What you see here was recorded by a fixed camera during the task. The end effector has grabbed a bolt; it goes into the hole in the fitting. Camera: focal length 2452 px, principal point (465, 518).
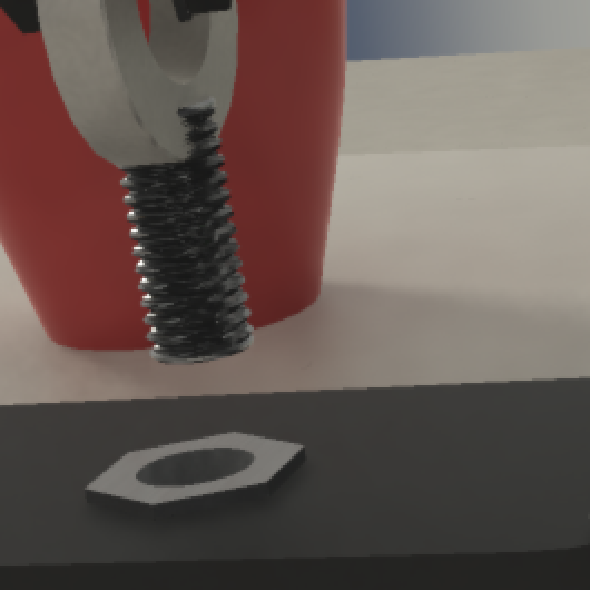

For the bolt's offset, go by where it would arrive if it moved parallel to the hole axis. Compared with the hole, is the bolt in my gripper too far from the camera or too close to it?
It's too far from the camera.
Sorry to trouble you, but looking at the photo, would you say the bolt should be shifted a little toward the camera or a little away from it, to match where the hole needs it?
toward
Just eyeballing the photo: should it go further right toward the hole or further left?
It should go further left.
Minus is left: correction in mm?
-2.5 mm
